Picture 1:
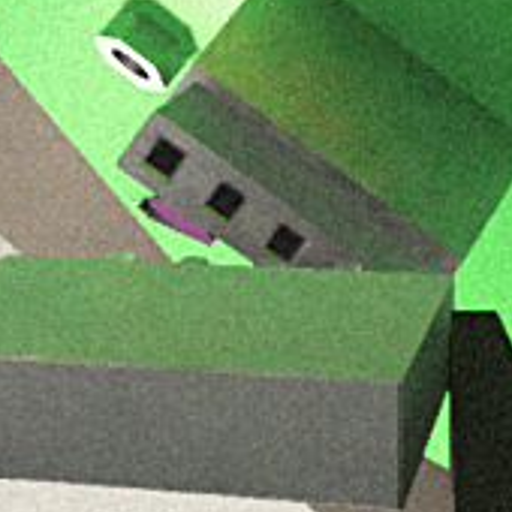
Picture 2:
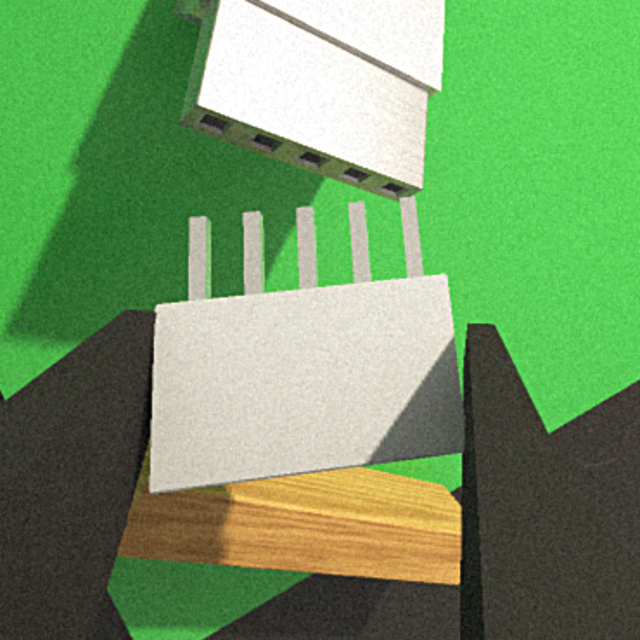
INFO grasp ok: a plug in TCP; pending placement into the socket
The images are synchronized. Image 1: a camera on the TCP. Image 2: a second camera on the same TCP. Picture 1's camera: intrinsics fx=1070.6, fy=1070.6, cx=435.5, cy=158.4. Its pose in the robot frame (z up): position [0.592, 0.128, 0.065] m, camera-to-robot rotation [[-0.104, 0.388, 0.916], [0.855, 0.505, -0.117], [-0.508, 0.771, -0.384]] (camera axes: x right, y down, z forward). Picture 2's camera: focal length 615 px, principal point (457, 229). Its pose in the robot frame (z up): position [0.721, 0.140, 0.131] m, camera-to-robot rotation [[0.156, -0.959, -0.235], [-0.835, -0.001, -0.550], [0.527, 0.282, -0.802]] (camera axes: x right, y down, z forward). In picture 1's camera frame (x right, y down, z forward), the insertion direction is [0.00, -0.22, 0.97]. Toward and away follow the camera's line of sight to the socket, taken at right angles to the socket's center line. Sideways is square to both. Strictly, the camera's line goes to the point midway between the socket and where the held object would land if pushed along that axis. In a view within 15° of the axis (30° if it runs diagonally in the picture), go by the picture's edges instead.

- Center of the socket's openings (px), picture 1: (284, 245)
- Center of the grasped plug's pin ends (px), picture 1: (272, 271)
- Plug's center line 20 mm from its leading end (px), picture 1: (200, 335)
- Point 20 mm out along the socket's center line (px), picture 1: (254, 311)
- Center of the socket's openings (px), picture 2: (312, 160)
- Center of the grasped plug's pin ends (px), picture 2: (305, 209)
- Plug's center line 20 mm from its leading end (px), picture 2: (311, 336)
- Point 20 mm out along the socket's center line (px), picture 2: (296, 278)
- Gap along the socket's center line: 8.8 mm
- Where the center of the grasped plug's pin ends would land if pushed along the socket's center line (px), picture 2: (311, 160)
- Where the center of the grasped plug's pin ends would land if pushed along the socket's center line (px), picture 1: (284, 245)

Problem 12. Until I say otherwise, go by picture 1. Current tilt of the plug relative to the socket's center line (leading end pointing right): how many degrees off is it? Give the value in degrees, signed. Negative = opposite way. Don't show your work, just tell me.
9

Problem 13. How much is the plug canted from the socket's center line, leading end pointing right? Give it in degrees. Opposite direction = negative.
9

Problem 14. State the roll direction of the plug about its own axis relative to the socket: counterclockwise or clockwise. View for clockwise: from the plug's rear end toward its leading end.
Counterclockwise

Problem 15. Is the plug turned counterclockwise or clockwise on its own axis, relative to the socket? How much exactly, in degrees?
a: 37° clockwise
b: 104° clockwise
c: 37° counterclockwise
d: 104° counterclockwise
c
